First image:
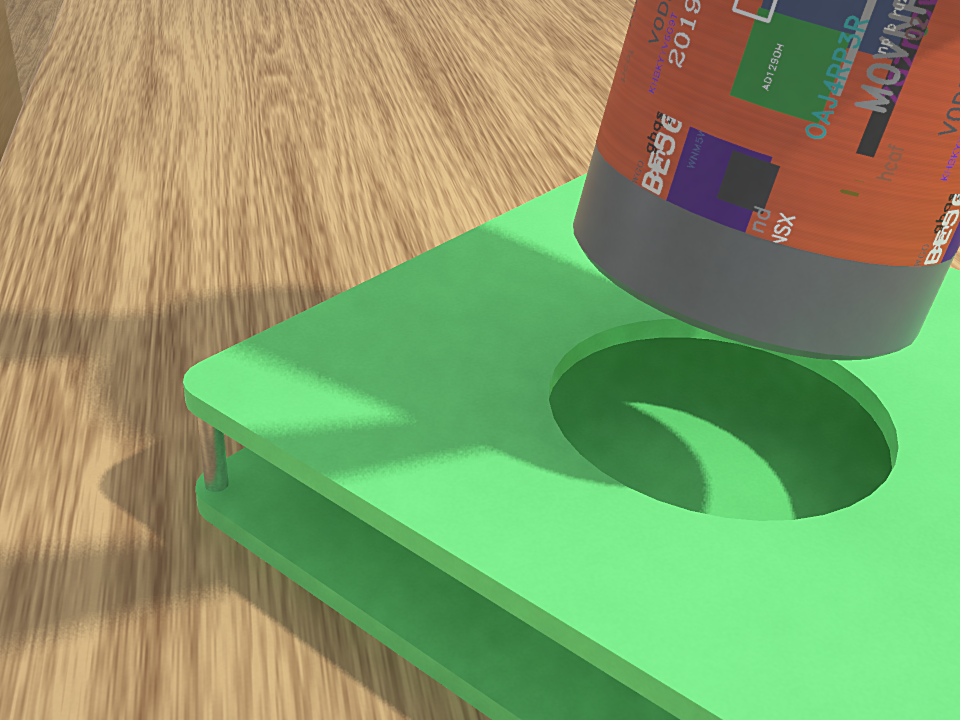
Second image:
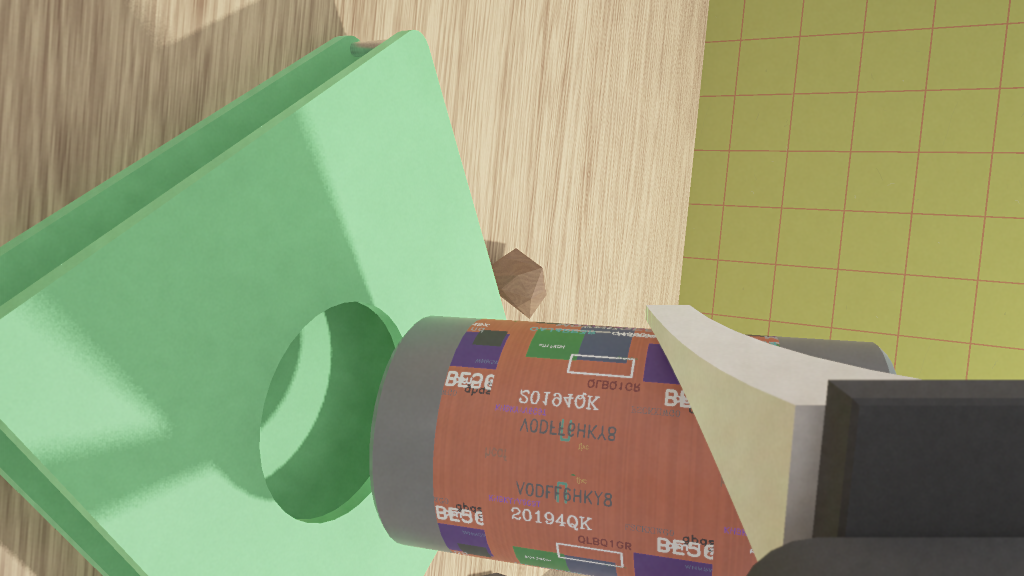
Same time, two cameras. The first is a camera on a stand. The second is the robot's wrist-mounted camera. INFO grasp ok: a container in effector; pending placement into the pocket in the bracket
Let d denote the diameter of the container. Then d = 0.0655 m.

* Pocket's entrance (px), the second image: (345, 410)
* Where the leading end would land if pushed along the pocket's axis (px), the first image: (713, 404)
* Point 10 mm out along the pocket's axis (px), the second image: (370, 416)
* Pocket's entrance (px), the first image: (719, 406)
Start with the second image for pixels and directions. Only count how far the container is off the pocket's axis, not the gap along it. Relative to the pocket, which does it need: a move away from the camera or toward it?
away
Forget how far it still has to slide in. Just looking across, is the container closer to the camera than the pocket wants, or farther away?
closer
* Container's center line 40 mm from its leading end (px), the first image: (816, 67)
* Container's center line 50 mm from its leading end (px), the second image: (587, 445)
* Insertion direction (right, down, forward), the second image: [-0.88, -0.10, 0.46]
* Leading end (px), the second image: (419, 426)
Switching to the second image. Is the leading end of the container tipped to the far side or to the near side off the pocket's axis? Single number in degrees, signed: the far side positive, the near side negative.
-9
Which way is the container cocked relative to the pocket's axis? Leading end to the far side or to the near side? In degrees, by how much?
Near side, 9°
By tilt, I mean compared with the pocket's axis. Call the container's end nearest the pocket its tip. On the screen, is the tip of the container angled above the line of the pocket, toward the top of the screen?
No
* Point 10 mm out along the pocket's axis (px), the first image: (728, 364)
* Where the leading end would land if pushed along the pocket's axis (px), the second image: (343, 409)
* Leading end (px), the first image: (739, 278)
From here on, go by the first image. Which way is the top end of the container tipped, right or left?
It's tipped right.
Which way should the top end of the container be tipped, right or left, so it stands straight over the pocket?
It should be tipped left.
